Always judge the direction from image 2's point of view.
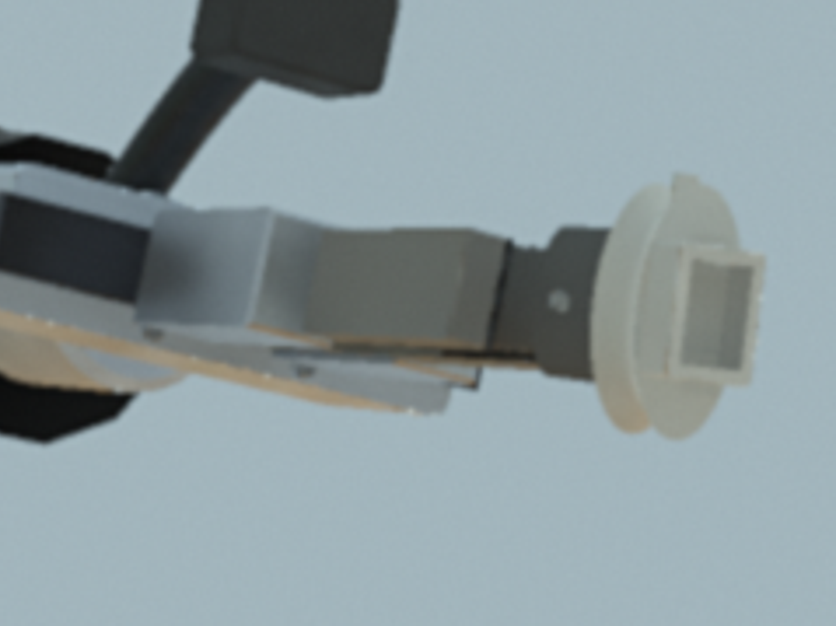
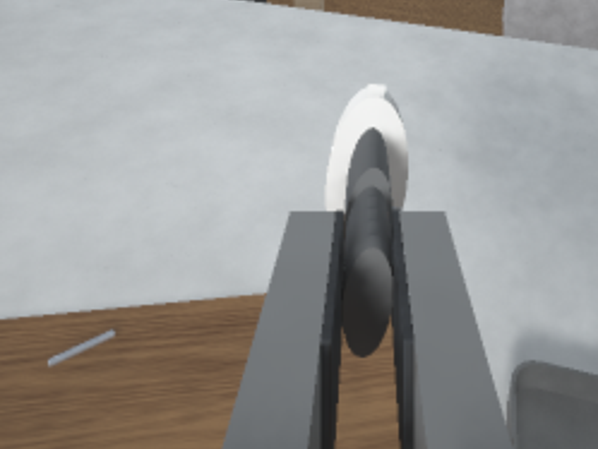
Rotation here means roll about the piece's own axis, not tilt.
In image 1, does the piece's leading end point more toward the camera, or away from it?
Toward
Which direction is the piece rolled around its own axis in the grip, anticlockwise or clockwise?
Clockwise
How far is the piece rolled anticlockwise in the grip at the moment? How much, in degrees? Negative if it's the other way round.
-7
